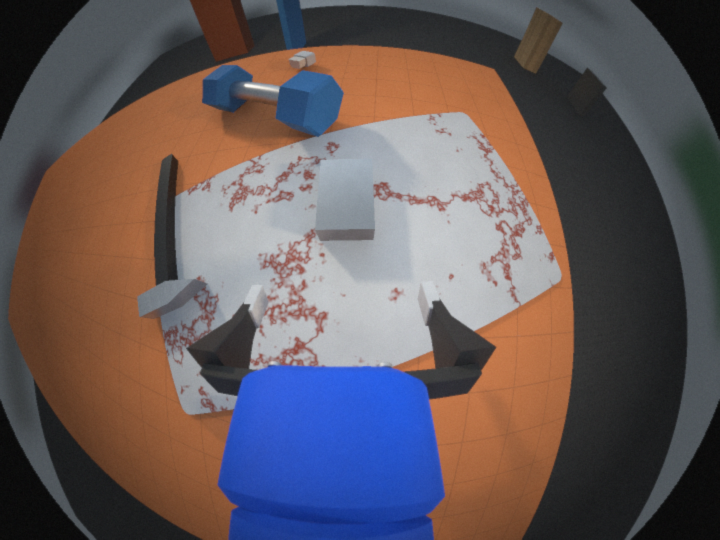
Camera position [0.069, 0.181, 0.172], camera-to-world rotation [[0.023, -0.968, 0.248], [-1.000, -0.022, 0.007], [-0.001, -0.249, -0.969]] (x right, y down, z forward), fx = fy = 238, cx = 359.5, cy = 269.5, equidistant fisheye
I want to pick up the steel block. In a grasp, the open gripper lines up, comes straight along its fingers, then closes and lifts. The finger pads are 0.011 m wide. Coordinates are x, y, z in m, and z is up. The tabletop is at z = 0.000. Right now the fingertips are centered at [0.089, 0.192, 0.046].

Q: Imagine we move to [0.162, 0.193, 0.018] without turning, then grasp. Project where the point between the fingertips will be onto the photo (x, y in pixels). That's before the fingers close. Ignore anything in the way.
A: [347, 199]

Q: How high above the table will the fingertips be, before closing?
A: 0.018 m

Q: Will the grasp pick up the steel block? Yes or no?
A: Yes

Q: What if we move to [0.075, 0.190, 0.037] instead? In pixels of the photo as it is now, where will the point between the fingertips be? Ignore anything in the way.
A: [344, 318]

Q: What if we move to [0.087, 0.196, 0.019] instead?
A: [338, 301]

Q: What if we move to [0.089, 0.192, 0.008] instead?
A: [345, 301]

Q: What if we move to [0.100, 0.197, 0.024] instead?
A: [336, 280]

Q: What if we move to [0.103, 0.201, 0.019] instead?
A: [331, 277]

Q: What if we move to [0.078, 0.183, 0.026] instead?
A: [357, 316]
